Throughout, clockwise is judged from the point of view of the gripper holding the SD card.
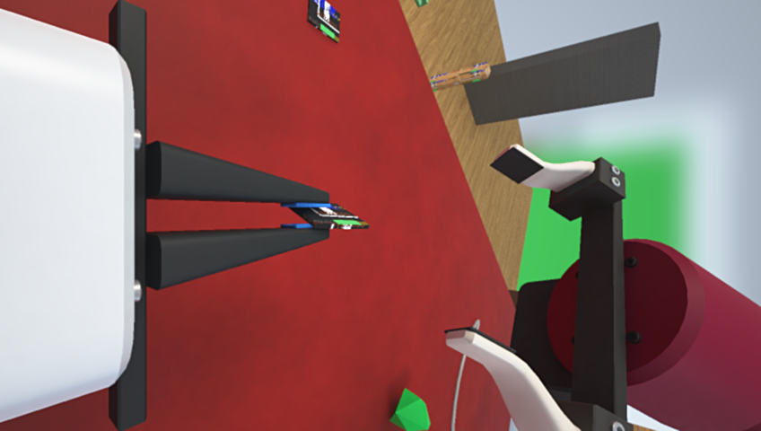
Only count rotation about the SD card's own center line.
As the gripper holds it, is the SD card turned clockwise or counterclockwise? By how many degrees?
clockwise, 25.4°
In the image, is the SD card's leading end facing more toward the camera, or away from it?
away
